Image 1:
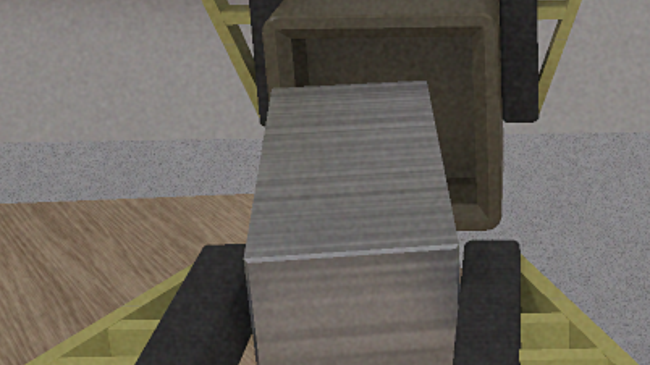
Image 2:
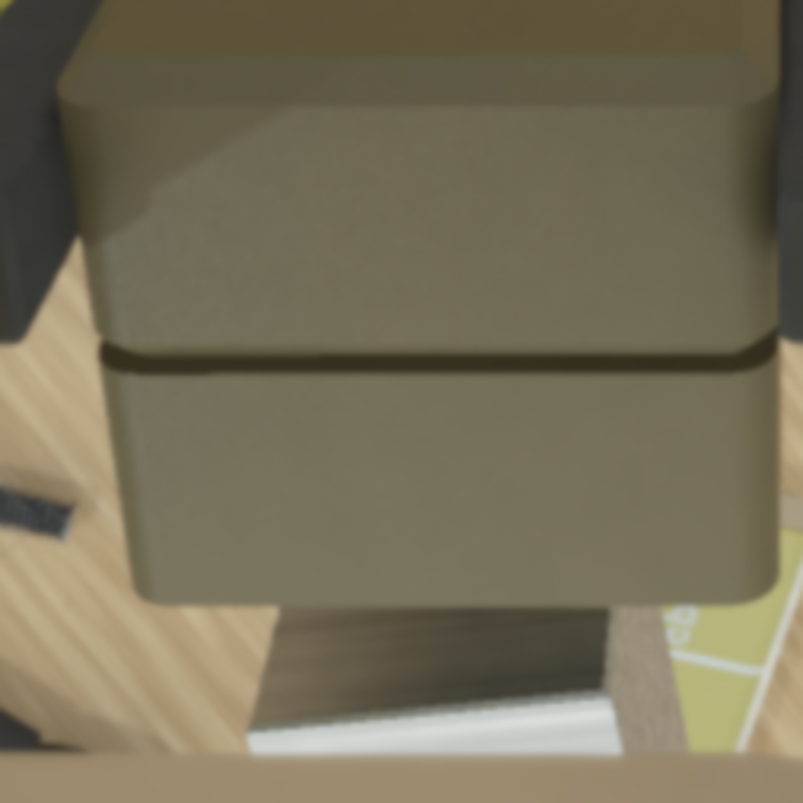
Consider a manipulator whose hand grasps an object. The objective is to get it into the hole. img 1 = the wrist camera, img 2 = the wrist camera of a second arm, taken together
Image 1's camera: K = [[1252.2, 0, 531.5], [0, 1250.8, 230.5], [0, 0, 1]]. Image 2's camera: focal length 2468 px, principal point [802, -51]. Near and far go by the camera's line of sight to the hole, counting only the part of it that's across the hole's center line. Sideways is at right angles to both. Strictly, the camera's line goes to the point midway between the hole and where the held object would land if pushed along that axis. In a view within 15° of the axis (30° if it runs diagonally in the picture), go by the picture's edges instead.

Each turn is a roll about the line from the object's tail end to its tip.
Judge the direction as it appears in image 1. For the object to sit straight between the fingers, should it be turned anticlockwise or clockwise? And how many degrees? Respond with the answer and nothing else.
0 degrees
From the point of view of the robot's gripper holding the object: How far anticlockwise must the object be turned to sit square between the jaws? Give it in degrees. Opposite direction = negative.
0
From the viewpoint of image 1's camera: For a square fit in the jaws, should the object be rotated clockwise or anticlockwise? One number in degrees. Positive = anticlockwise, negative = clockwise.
0
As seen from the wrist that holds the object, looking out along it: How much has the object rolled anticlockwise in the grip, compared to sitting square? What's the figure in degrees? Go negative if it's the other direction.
0
